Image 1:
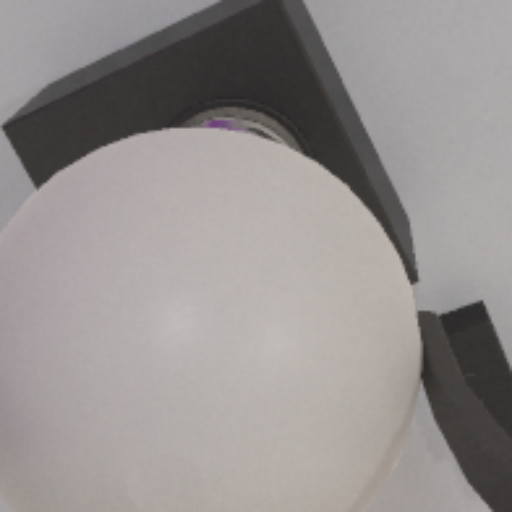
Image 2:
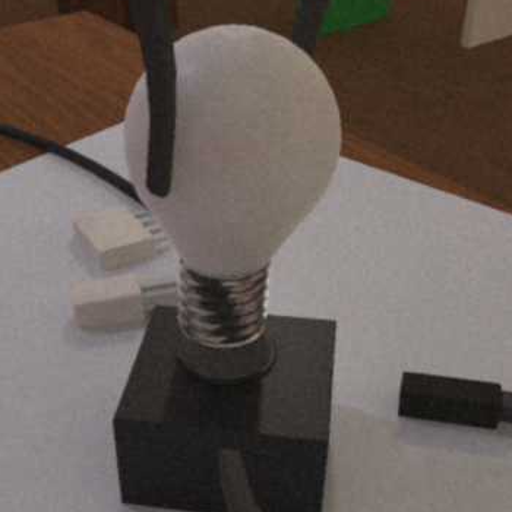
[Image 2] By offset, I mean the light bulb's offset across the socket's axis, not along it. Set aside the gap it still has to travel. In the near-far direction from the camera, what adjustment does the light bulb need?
Move it nearer the camera.
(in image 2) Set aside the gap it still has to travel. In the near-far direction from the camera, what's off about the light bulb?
It's too far from the camera.
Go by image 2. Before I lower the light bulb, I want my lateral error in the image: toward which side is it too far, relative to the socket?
The left.
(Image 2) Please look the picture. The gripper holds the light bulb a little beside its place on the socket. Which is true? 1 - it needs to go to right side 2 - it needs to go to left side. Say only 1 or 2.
1
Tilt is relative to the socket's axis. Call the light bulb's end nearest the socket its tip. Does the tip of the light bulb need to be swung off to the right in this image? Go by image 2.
Yes.
